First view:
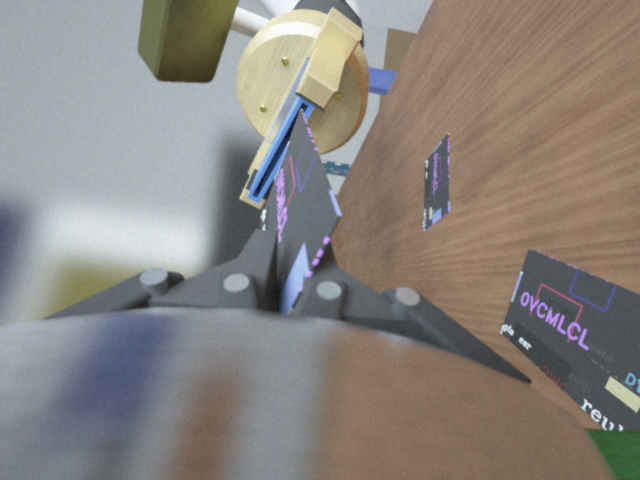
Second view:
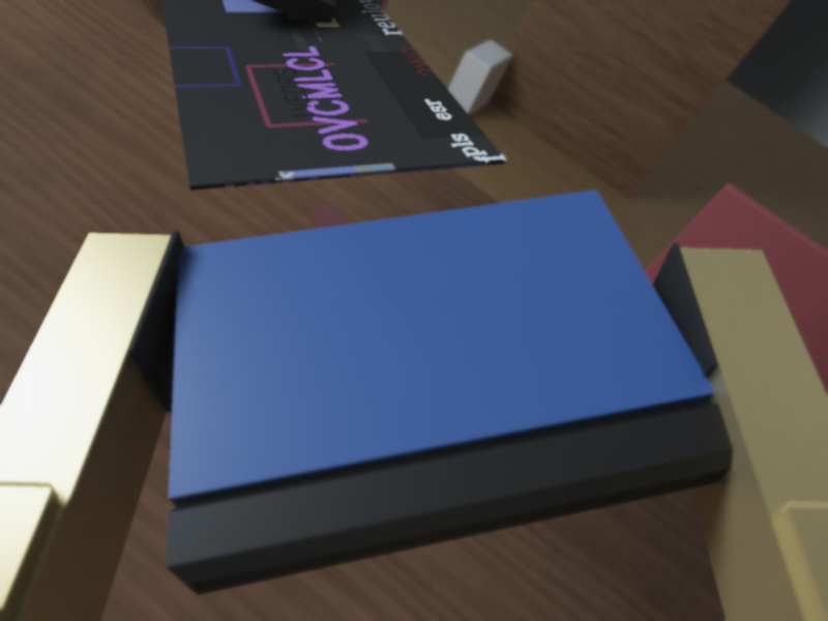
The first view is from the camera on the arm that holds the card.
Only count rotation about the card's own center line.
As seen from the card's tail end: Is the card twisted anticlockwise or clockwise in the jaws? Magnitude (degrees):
clockwise, 17°
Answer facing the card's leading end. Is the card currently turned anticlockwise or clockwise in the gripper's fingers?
anticlockwise
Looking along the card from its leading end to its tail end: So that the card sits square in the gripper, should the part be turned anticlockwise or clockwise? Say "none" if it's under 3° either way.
clockwise
